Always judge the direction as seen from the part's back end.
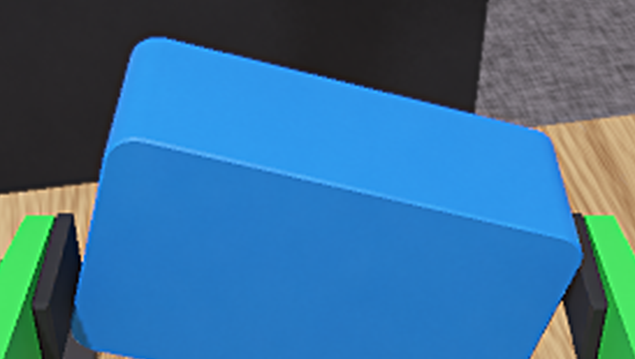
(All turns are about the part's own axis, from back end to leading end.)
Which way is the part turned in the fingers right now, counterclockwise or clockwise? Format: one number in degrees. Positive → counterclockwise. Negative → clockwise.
-16
